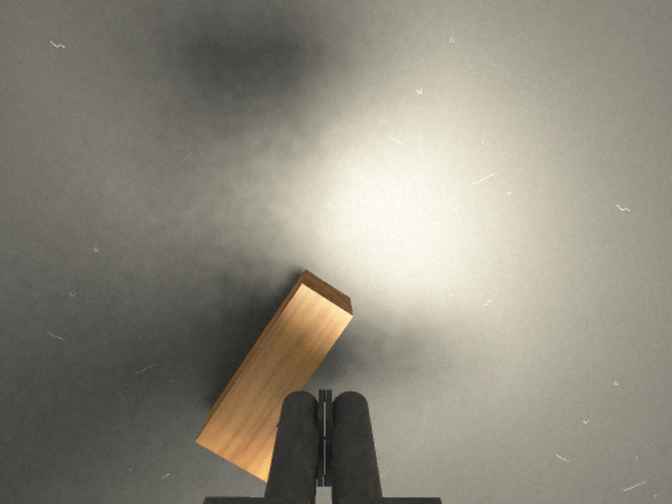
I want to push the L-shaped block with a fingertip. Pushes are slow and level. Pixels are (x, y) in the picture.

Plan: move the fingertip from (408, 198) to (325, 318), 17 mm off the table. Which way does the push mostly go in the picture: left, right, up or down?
down

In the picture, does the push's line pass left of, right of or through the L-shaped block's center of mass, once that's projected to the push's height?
Through it

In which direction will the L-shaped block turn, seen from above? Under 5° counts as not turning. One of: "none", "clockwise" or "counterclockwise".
none
